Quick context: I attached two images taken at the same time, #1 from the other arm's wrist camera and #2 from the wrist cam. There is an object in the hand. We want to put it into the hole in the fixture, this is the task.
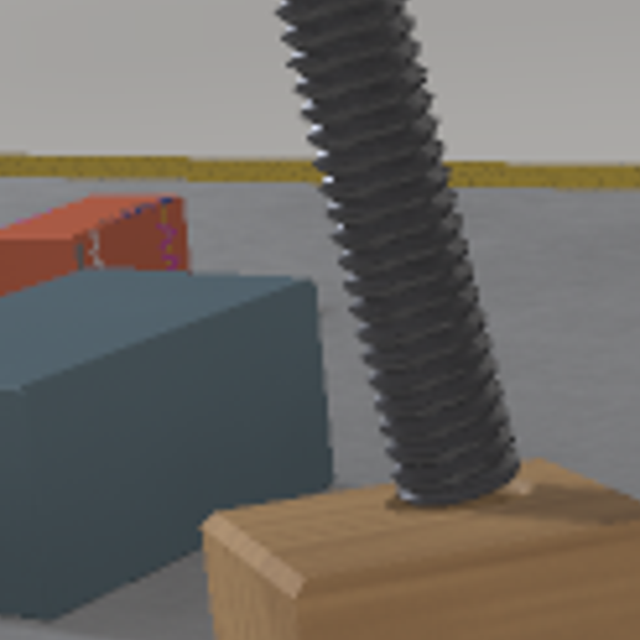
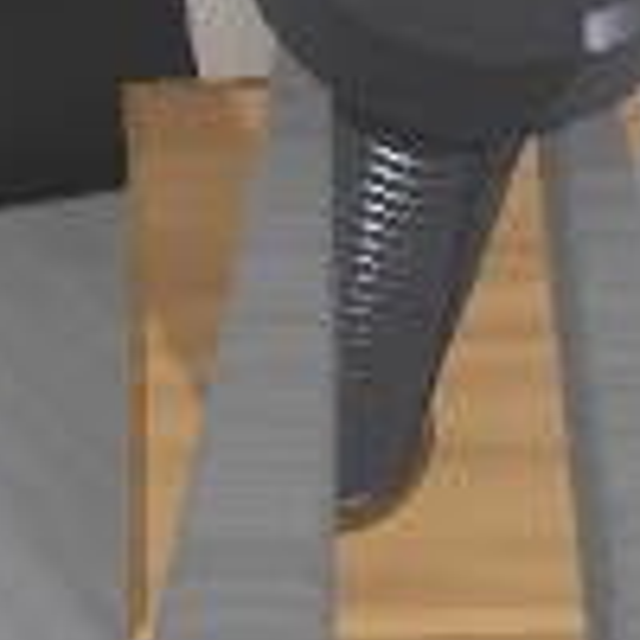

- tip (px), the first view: (459, 483)
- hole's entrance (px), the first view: (461, 495)
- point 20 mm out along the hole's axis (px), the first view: (436, 278)
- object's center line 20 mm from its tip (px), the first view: (409, 277)
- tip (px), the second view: (325, 424)
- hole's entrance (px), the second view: (325, 429)
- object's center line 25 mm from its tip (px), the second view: (369, 276)
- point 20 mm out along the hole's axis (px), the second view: (307, 352)
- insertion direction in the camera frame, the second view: [0.05, 0.32, 0.94]
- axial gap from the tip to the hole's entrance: 1 mm
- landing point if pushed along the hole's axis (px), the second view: (326, 429)
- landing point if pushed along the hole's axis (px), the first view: (461, 495)
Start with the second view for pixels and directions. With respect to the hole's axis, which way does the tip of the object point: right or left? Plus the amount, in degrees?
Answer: 9° left
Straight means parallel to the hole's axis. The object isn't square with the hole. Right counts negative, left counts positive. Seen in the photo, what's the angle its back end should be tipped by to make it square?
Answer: 9°
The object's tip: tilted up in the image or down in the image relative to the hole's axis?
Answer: down
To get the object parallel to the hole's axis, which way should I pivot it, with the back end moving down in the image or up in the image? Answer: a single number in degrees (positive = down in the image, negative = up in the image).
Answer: 7
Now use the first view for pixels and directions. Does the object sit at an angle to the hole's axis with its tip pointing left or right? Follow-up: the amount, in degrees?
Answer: 7° right
